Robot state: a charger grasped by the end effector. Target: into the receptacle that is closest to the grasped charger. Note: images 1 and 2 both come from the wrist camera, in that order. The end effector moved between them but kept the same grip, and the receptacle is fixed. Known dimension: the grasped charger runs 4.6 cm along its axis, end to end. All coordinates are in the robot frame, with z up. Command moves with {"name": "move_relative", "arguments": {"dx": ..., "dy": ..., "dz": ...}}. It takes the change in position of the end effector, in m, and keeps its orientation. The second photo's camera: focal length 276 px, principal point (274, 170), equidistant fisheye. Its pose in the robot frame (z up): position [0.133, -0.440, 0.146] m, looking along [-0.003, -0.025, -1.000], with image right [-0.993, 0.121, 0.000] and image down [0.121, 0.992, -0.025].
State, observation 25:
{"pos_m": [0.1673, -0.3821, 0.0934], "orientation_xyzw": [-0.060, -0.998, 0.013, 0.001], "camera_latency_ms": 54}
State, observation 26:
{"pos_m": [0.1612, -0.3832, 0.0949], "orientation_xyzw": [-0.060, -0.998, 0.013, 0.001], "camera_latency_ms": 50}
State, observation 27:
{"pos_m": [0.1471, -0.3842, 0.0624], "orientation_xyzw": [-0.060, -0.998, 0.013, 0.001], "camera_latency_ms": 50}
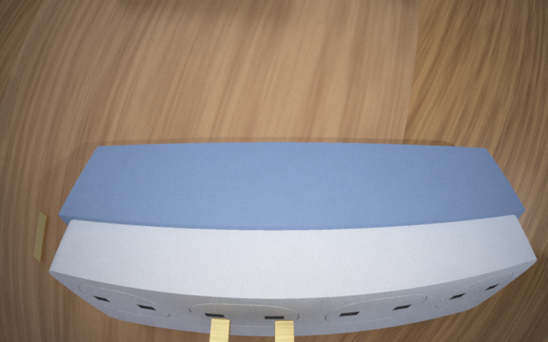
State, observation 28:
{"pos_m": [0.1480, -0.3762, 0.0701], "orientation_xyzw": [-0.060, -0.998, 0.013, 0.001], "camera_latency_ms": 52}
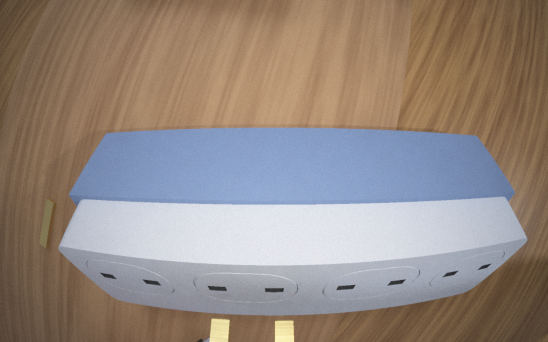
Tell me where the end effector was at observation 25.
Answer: [0.1673, -0.3821, 0.0934]
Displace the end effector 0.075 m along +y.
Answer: {"name": "move_relative", "arguments": {"dx": 0.0000, "dy": 0.0750, "dz": 0.0000}}
